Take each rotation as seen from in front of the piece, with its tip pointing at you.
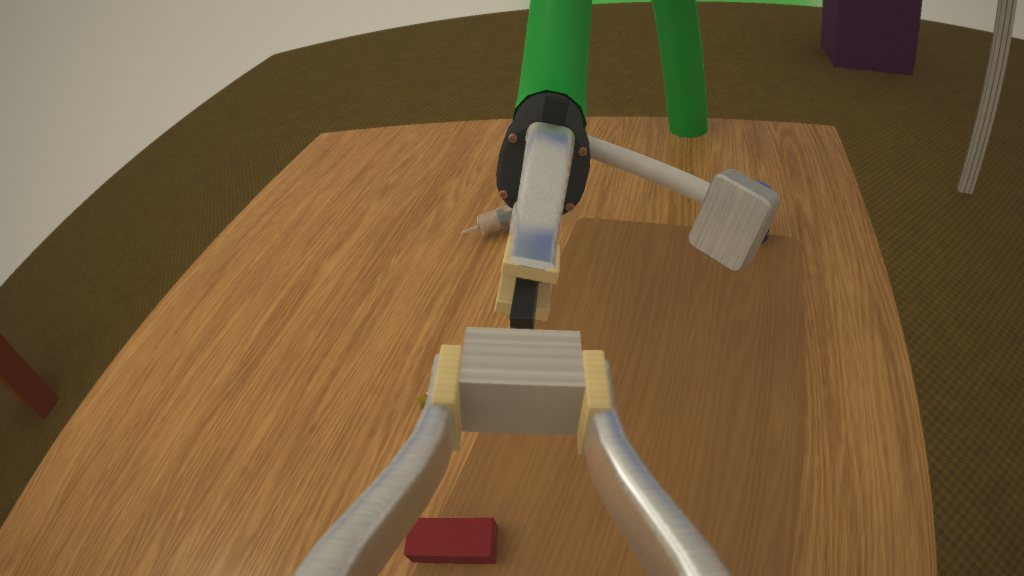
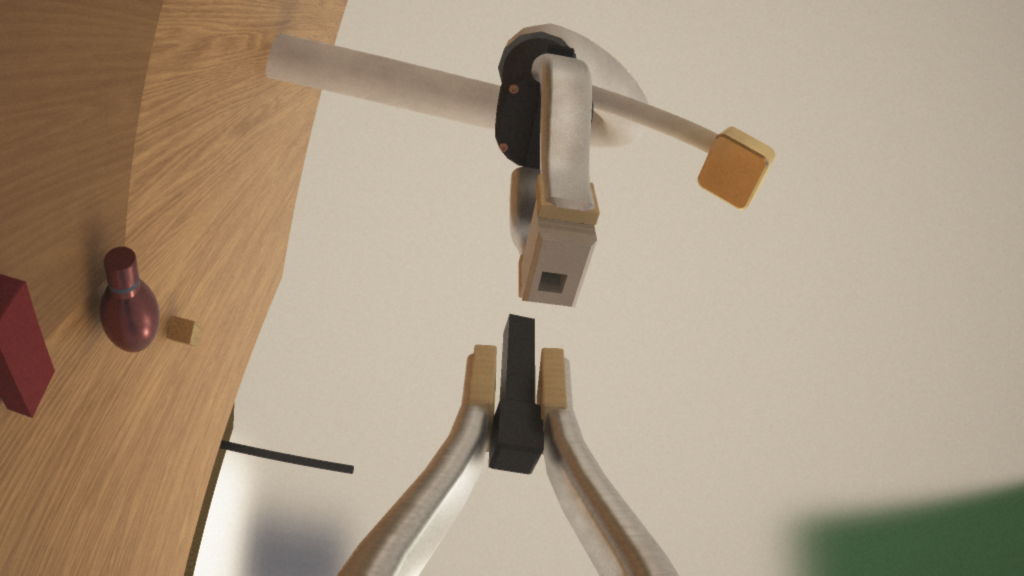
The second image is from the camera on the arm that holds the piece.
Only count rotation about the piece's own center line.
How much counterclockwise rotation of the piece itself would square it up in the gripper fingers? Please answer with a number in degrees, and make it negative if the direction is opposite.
-11.6
